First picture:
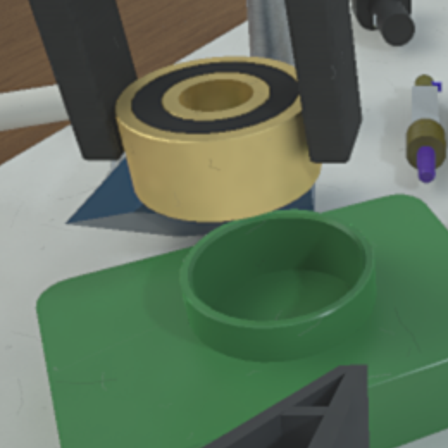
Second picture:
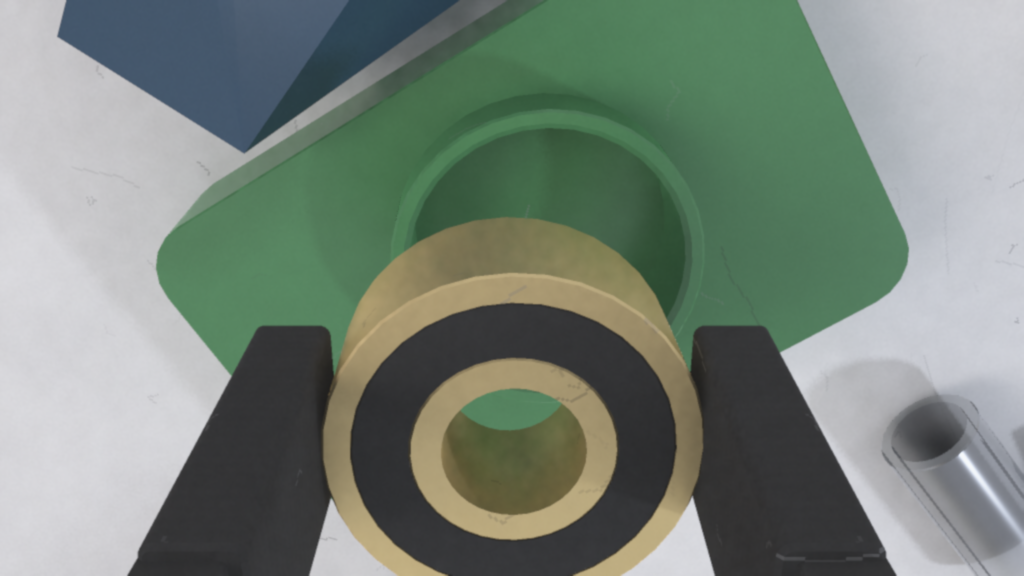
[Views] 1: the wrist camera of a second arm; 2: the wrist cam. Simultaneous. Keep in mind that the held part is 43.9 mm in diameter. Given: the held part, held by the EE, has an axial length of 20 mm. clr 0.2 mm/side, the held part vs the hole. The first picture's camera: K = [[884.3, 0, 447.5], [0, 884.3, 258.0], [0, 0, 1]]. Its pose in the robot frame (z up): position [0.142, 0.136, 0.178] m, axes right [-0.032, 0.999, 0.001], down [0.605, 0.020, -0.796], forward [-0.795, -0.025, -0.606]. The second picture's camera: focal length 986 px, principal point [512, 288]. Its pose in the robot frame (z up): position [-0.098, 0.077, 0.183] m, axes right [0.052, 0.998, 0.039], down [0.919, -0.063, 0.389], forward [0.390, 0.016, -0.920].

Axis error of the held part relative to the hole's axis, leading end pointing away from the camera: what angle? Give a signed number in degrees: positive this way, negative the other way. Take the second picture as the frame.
1
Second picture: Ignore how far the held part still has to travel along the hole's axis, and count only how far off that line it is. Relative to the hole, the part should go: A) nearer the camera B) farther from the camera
A
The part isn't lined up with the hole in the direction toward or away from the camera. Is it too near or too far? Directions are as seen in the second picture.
Too far
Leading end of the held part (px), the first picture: [229, 170]
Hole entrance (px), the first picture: [277, 262]
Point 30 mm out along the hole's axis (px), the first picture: [263, 164]
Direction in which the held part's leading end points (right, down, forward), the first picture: [0.00, 0.81, 0.59]
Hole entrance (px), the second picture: [548, 266]
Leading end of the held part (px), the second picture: [509, 375]
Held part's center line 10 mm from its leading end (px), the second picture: [511, 412]
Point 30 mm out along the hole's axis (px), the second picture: [565, 350]
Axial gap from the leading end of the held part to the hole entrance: 30 mm
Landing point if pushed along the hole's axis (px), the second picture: [502, 287]
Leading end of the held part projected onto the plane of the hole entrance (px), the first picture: [246, 269]
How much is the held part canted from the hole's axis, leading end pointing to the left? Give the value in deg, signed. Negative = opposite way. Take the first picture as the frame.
0
